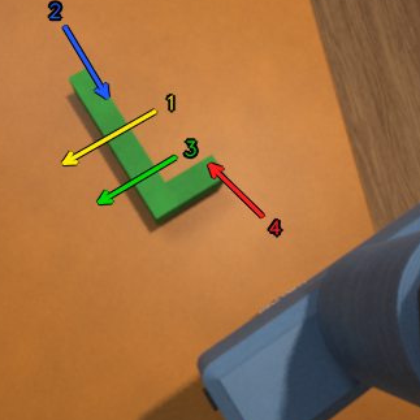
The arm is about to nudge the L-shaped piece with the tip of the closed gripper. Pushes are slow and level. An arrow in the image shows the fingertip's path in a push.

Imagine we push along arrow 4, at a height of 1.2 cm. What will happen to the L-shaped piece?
It slides, and turns counterclockwise by about 5° (seen from above).
